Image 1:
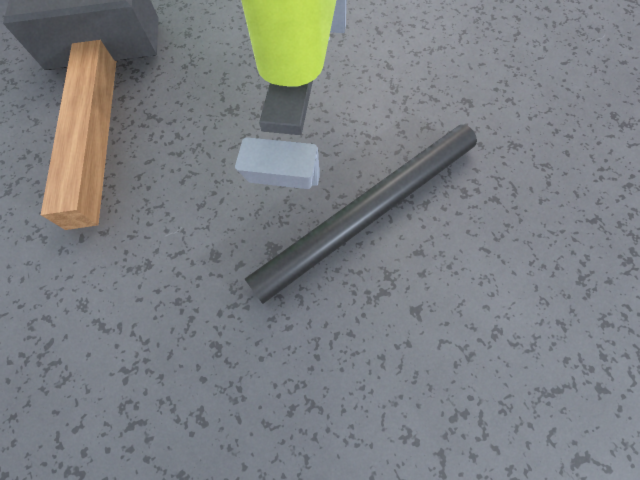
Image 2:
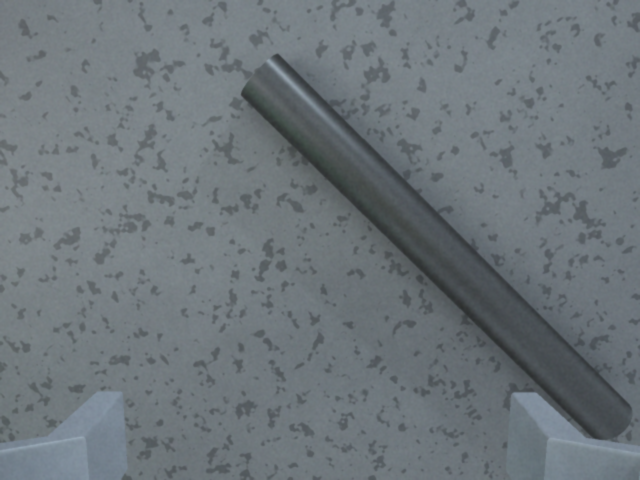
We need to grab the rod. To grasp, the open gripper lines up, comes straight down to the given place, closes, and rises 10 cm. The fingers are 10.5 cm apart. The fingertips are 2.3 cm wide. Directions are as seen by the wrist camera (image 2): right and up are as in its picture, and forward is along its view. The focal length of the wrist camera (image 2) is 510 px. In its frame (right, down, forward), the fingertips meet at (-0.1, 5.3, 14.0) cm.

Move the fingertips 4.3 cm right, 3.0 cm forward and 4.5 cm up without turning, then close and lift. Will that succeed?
No.
